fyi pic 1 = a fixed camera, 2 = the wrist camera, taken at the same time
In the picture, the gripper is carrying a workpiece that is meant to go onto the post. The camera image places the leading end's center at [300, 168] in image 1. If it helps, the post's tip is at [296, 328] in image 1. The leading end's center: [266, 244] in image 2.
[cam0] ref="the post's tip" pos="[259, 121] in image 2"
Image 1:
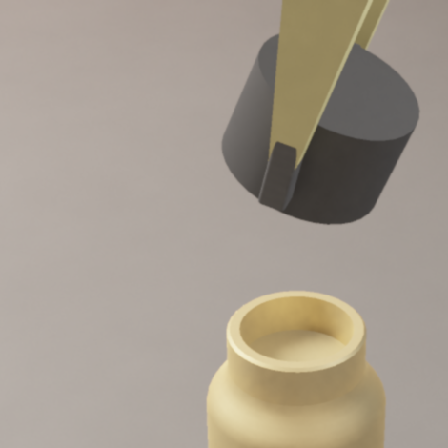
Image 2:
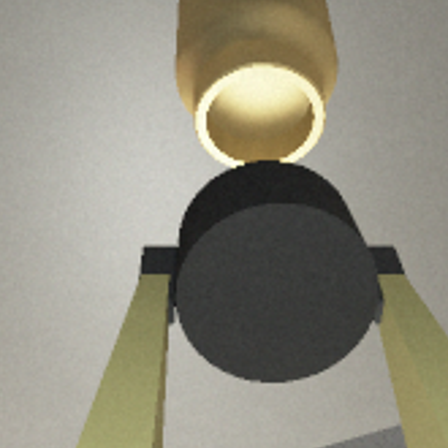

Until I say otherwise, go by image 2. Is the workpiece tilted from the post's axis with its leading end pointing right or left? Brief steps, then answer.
Leading end at [266, 244]
20 mm back along its center line: [273, 279]
If it were straight, that would be at [270, 304]
The difference has a component of 4.8 px right
At about 4.22 px/mm, that's 4.8 / 4.22 = 1.1 mm
Its back end leans asin(1.1 / 20) = 3° that way, so its leading end points left
Answer: Left
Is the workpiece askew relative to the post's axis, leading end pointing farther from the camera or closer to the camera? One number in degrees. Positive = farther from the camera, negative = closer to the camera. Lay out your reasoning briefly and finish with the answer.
Leading end at [266, 244]
20 mm back along its center line: [273, 279]
If it were straight, that would be at [270, 304]
The difference has a component of 19.9 px closer to the camera
At about 2.71 px/mm, that's 19.9 / 2.71 = 7.3 mm
Its back end leans asin(7.3 / 20) = 21° that way, so its leading end points farther from the camera
Answer: +21
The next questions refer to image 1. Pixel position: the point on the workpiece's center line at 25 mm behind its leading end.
[333, 97]
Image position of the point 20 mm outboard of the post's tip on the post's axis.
[296, 270]
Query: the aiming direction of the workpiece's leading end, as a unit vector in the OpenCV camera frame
[-0.37, 0.72, 0.59]
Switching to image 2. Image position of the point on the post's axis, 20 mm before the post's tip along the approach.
[263, 164]
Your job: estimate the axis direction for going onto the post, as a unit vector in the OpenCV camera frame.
[0.00, -0.75, 0.66]
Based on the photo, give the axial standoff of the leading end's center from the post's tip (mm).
52.5 mm
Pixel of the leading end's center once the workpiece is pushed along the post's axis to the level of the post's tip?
[257, 120]
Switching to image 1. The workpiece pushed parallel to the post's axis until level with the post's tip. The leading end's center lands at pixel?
[299, 326]
